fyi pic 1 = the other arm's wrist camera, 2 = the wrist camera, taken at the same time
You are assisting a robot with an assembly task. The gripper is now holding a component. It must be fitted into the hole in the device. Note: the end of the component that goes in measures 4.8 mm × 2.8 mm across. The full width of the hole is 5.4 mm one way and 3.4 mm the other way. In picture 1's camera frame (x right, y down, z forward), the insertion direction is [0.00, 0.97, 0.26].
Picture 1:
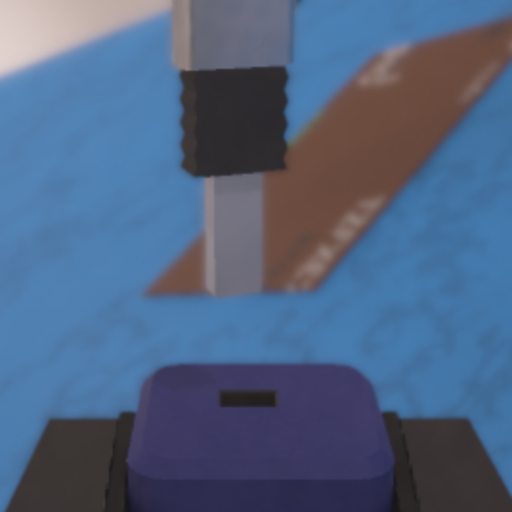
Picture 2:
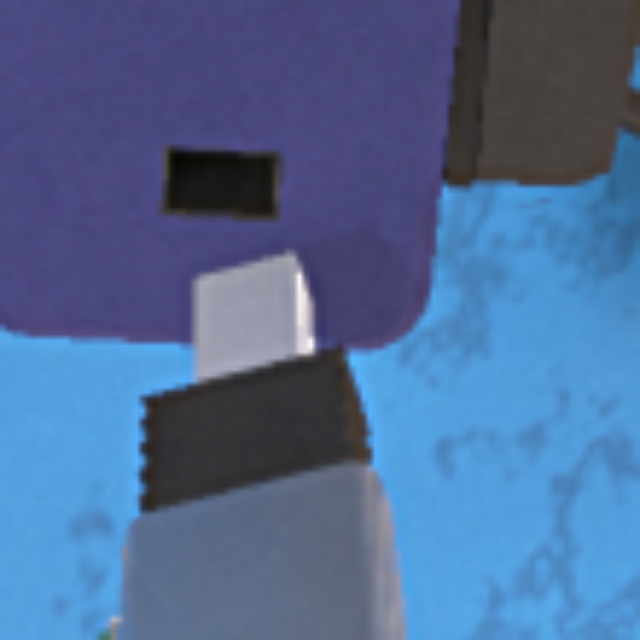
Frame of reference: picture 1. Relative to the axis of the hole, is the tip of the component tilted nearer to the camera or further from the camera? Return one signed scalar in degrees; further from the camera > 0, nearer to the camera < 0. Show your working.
If it were straight, the component would be seen about 70° from end-on
It's seen about 70° from end-on
Its back end leans 70 - 70 = 0°
So: 0
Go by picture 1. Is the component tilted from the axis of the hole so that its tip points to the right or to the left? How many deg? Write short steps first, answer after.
Tip at [233, 291]
20 mm back along its center line: [233, 84]
If it were straight, that would be at [233, 84]
The difference has a component of 0.0 px to the left
At about 10.94 px/mm, that's 0.0 / 10.94 = 0.0 mm
Its back end leans asin(0.0 / 20) = 0° that way
So: 0 deg
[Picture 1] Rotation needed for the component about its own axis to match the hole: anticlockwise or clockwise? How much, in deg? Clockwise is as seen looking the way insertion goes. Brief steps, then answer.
Across its tip, its midline runs from [209, 294] to [257, 288]
Matched to the hole, that would run from [208, 291] to [258, 291]
So it's rolled about 20° anticlockwise
So: clockwise, 20 deg
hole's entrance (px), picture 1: [248, 397]
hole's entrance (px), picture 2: [221, 184]
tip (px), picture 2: [253, 288]
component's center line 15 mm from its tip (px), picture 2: [257, 448]
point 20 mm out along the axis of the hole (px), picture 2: [222, 377]
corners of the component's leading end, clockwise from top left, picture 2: [195, 276], [294, 250], [310, 301], [212, 326]
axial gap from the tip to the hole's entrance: 11.1 mm
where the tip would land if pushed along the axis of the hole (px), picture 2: [250, 186]
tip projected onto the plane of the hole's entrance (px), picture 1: [233, 397]
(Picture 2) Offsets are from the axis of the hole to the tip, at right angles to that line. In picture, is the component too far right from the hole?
Yes
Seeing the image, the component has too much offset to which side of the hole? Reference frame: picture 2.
The right
